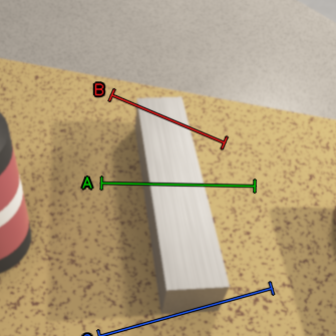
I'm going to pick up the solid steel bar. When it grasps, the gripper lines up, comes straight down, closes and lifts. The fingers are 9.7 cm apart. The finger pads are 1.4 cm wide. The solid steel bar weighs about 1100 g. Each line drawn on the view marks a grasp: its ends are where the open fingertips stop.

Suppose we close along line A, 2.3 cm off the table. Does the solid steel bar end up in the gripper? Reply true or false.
true
